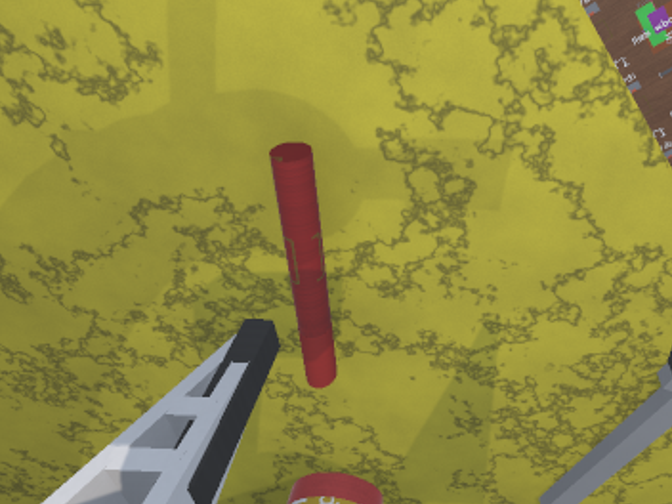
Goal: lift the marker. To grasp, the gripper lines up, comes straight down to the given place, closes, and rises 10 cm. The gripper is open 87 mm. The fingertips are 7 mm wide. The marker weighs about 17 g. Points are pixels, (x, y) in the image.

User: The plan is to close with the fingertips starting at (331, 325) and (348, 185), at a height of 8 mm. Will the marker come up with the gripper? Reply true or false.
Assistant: false
